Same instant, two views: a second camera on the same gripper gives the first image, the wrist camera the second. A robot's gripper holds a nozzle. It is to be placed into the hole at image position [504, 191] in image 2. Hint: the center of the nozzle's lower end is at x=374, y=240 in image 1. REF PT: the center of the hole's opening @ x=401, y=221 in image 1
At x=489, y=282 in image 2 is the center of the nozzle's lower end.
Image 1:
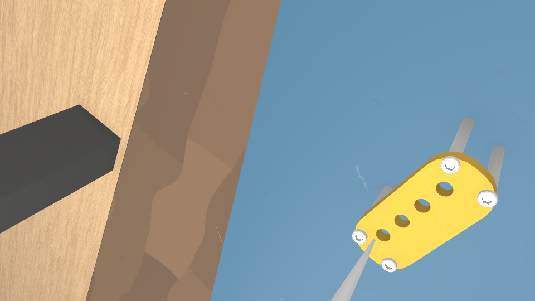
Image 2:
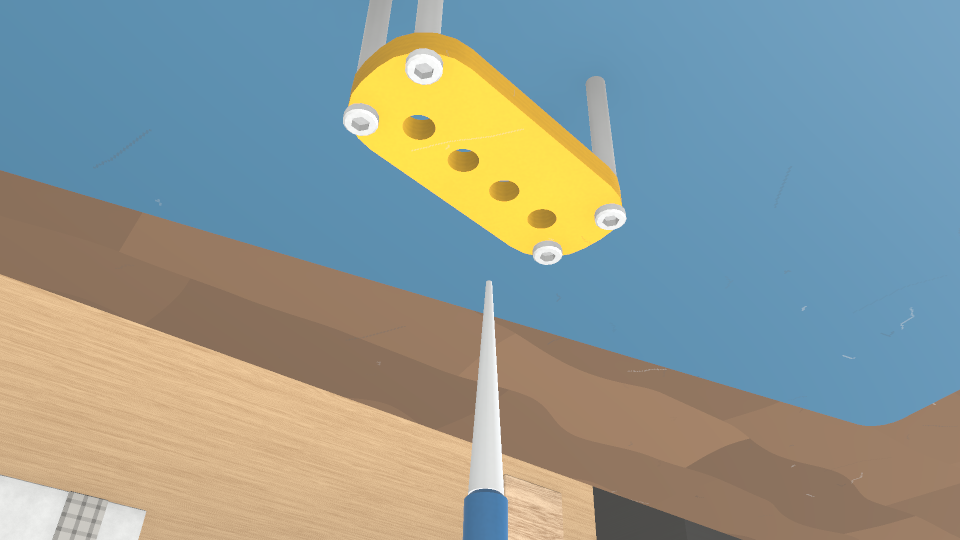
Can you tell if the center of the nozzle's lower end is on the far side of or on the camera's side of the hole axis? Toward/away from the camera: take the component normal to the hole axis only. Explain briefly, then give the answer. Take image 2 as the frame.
Image 2: tip at x=489, y=282, hole at x=504, y=191
Image 1: tip at x=374, y=240, hole at x=401, y=221
Let g be the gap along the axis, d the offset away from image 2's camera, and s the offset to the right in image 2
s ≈ -3.1 mm
In image 2 it looks 18.7 mm out along the axis: 0.72 g + 0.69 d + 0.01 s = 18.7
In image 1 it looks -6.1 mm across the axis (right is positive): -0.9 d + 0.43 s = -6.1
Solving: g = 20.9 mm, d = 5.3 mm
Answer: Far side

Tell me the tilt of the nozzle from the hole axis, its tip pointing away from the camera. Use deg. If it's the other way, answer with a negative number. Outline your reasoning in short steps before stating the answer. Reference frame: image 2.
If it were straight, the nozzle would be seen about 53° from end-on
It's seen about 53° from end-on
Its tail end leans 53 - 53 = 0°
Answer: 0
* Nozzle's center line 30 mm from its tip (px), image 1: x=347, y=288
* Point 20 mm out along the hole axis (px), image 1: x=388, y=247
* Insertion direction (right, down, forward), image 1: [0.50, -0.40, 0.77]
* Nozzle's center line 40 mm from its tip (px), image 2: x=486, y=464
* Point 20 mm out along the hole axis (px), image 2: x=504, y=262
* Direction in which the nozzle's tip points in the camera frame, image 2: [0.02, -0.79, 0.62]
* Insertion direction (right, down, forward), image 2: [0.02, -0.79, 0.62]
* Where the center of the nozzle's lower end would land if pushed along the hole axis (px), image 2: x=490, y=207
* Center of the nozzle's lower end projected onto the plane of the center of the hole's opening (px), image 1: x=389, y=213
